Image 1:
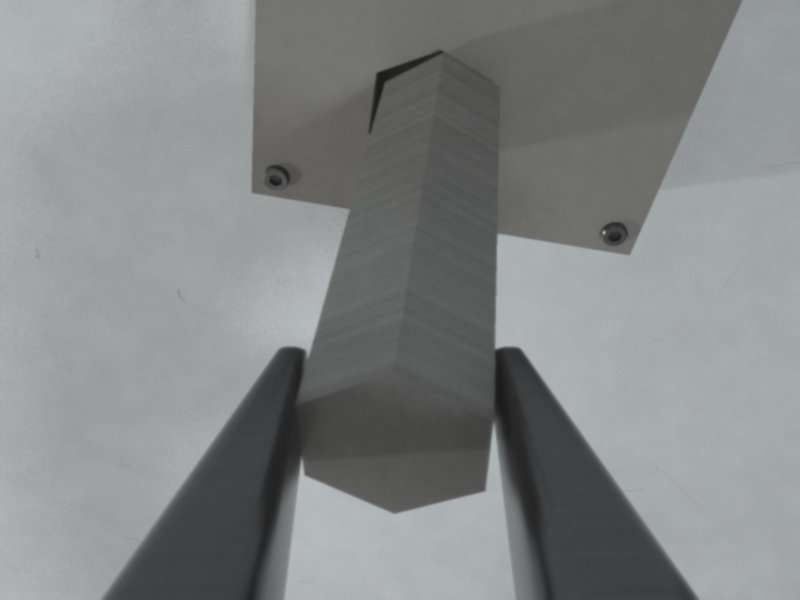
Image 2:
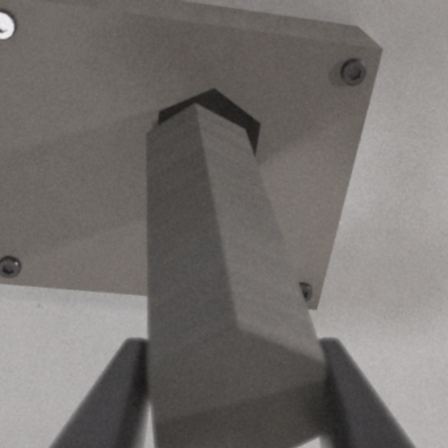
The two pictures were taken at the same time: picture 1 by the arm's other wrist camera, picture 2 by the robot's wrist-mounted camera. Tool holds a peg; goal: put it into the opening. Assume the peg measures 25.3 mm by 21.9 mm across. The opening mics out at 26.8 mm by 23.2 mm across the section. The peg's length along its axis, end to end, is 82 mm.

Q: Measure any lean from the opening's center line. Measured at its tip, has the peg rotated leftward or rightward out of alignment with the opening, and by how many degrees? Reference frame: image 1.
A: Rightward, 2°
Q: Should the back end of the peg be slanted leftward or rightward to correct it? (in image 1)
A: It should be slanted rightward.
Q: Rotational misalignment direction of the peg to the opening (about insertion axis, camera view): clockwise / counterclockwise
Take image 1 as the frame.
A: counterclockwise
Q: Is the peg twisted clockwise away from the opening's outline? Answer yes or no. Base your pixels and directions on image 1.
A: No
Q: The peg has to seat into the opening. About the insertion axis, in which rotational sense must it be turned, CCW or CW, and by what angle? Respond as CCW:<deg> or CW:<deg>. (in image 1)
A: CW:9
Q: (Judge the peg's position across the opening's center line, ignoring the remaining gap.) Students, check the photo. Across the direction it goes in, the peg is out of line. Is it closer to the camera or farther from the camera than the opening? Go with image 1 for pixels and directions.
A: Closer
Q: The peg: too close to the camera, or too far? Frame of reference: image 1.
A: Too close
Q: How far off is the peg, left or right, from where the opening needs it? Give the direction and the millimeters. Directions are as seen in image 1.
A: 2 mm right
